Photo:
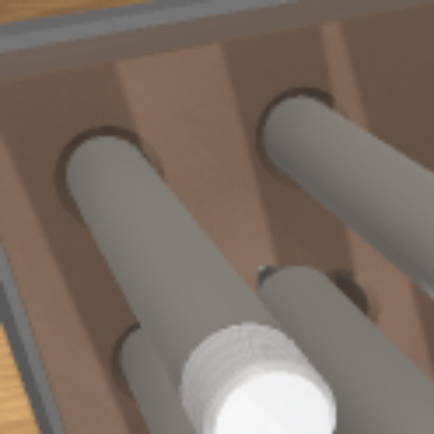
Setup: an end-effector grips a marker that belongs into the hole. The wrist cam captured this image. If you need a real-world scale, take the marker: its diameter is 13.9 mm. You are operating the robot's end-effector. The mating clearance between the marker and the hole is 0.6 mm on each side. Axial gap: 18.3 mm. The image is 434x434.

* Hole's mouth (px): x=335, y=314
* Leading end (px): x=261, y=269
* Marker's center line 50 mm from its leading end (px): x=362, y=384
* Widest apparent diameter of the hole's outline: 76 px
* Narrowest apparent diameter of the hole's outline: 68 px
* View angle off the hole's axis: 28°
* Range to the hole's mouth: 22.5 cm
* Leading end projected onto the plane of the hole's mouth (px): x=234, y=237
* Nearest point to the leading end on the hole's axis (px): x=367, y=348
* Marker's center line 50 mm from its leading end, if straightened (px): x=362, y=384
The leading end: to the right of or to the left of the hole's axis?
Left
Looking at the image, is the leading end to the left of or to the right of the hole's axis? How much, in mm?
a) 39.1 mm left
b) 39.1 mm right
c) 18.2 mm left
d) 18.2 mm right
c
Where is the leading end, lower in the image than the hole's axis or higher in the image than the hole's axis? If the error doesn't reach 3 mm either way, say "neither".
Higher
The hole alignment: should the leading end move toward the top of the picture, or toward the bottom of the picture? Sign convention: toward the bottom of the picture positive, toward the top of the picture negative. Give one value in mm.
18.3
